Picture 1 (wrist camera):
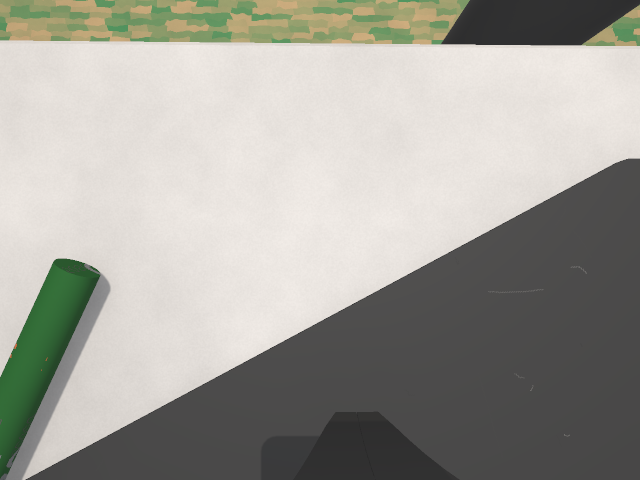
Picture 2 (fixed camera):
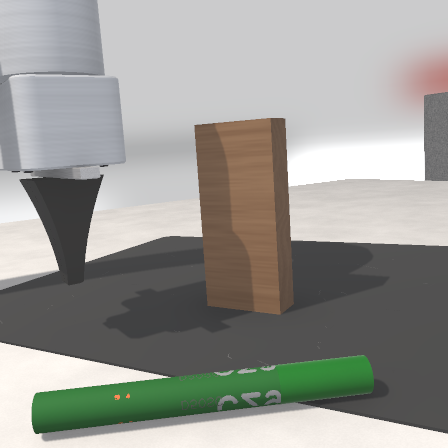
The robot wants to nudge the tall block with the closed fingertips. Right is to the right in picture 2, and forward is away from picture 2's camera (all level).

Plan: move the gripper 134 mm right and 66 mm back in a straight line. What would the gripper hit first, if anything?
Nothing
